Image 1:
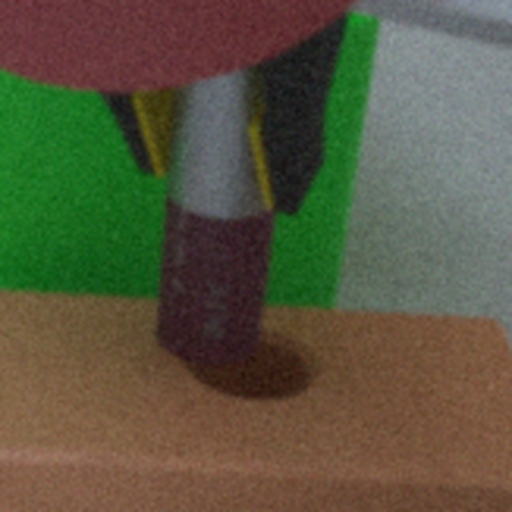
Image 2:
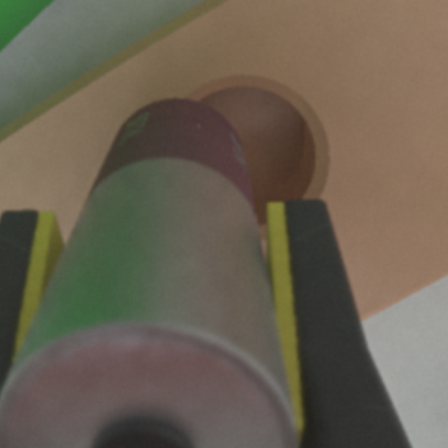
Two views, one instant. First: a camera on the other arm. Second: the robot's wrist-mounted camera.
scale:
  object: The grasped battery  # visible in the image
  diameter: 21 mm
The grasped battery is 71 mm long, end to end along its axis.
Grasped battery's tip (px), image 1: (207, 335)
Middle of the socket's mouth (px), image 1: (252, 362)
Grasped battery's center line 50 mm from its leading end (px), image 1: (230, 110)
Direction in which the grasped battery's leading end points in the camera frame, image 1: [-0.05, 0.77, 0.64]
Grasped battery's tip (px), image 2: (177, 163)
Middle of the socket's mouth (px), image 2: (243, 161)
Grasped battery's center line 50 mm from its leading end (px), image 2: (158, 317)
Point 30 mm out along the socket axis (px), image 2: (250, 215)
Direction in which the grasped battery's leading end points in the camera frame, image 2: [0.00, -0.40, 0.92]
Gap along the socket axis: 2 mm
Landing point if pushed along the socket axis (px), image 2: (177, 160)
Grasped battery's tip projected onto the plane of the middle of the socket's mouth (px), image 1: (206, 345)
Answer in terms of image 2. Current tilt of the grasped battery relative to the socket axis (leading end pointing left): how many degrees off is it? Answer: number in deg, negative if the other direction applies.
+1
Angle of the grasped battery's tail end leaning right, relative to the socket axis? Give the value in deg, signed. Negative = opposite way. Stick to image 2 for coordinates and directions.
+1
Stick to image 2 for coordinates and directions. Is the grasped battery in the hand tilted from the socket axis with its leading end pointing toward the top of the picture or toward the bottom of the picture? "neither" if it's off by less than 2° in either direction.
Up
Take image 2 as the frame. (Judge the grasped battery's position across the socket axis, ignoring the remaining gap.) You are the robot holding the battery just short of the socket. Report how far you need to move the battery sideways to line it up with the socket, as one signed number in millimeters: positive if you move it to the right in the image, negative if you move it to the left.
+10 mm
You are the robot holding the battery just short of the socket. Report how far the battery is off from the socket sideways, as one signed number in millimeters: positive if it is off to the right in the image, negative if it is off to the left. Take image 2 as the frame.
-10 mm
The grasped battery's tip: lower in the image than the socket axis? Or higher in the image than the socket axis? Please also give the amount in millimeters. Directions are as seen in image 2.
0 mm
